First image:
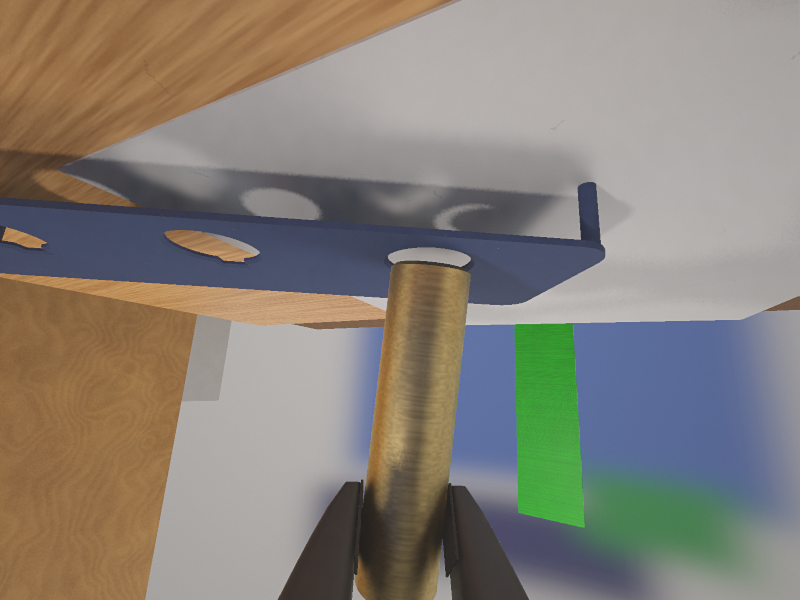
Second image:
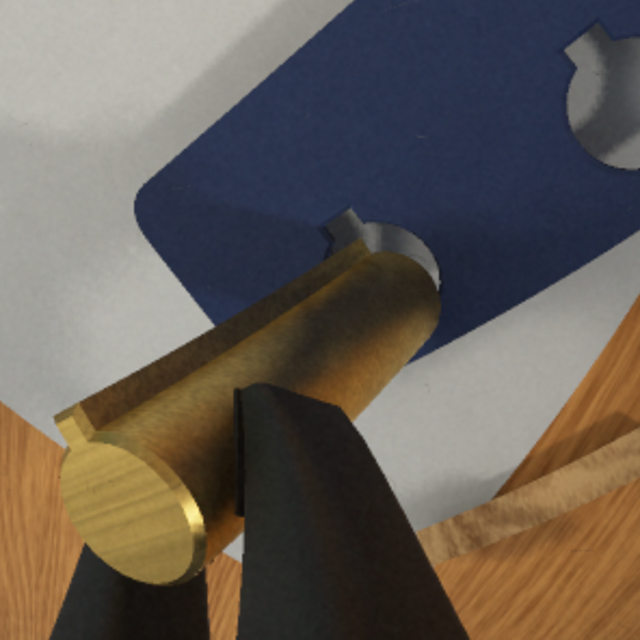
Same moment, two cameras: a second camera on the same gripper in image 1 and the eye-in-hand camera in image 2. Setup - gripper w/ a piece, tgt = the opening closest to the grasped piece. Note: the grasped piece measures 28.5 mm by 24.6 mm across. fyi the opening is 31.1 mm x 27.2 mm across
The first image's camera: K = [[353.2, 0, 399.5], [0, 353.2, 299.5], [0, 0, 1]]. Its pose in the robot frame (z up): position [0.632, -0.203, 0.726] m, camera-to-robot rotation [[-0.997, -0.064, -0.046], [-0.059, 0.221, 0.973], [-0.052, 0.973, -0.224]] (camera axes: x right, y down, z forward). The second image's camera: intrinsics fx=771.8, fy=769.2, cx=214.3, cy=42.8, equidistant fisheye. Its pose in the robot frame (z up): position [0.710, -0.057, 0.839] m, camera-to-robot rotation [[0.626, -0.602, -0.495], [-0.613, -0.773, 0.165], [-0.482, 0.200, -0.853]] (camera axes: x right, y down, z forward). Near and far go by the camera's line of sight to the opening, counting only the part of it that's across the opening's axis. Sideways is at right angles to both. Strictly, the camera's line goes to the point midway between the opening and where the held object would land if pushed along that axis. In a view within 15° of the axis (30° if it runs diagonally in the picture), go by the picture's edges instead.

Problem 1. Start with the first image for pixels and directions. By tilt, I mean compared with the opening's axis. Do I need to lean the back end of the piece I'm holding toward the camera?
Yes.
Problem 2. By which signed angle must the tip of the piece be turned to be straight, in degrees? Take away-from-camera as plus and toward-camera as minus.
+10°
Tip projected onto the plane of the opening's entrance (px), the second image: (394, 294)
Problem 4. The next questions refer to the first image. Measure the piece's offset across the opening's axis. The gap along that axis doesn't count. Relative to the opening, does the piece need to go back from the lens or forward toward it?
Back from the lens, 5.2 mm.
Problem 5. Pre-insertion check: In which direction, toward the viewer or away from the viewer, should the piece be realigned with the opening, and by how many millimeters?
Away from the viewer, 5.2 mm
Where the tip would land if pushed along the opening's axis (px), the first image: (431, 258)
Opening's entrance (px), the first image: (428, 264)
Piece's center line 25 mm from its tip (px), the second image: (346, 340)
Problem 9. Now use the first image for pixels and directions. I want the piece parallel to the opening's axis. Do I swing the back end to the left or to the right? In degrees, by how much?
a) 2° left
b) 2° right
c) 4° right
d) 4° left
c
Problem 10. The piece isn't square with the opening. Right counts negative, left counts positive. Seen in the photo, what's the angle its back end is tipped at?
4°
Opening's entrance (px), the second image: (381, 277)
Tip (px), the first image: (431, 267)
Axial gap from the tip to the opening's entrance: 2.9 mm
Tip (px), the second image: (390, 300)
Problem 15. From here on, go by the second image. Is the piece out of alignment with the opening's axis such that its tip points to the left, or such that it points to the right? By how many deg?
8° right
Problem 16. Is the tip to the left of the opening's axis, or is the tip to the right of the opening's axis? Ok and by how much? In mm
4.8 mm right
